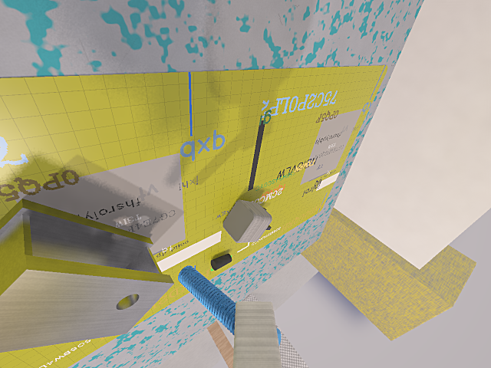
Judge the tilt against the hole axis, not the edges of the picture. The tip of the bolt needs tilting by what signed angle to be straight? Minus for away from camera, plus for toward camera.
+15°

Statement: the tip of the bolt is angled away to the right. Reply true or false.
false

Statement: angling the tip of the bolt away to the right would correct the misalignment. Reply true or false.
true

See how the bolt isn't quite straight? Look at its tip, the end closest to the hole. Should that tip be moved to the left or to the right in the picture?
Right

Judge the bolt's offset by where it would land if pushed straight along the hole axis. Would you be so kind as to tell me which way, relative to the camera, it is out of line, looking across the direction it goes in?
Toward the camera

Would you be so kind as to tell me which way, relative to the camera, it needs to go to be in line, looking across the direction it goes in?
Away from the camera

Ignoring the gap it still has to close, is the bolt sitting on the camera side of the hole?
Yes

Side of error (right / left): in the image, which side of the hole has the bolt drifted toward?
Right

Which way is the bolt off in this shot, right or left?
It's off to the right.
